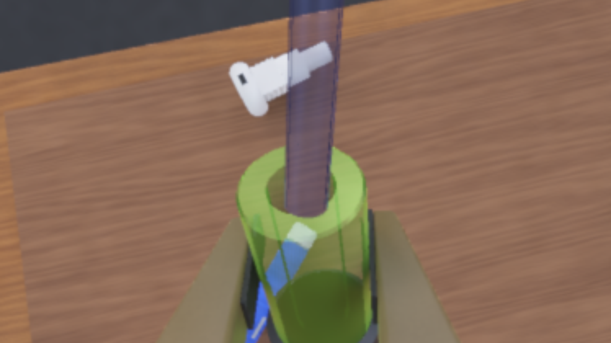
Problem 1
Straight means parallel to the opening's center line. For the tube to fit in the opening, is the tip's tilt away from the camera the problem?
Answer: No

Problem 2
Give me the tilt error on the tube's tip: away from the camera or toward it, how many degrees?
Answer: Toward the camera, 14°

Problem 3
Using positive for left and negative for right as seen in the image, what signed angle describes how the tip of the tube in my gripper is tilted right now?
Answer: 10°

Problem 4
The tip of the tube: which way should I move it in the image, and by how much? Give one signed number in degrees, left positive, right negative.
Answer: -10°

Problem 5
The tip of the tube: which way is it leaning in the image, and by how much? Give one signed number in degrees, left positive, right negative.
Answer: 10°

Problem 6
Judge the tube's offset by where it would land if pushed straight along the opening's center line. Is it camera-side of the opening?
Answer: Yes.
